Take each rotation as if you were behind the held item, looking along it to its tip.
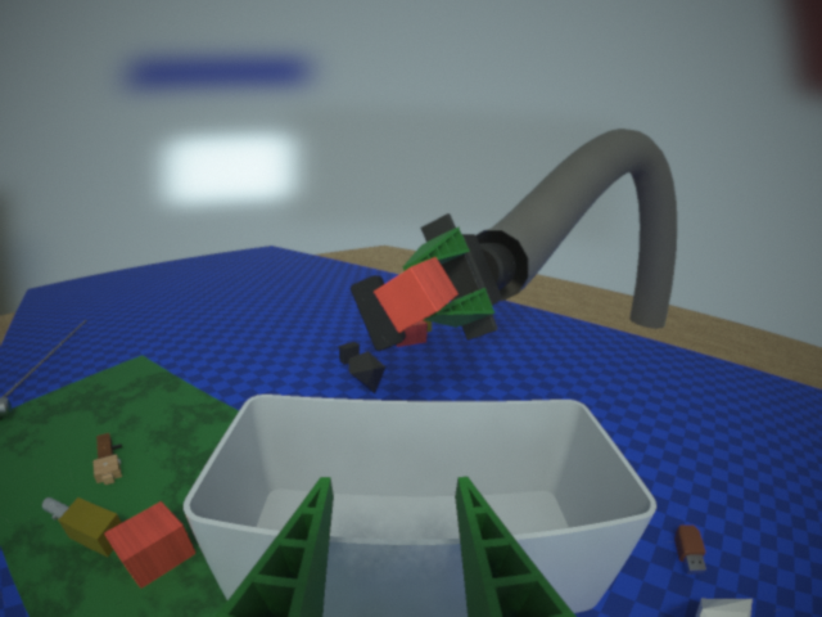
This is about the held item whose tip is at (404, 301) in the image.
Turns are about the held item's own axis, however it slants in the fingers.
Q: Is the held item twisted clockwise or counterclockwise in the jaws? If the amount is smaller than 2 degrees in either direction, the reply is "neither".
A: Clockwise

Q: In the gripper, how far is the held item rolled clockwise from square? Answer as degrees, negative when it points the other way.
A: 7
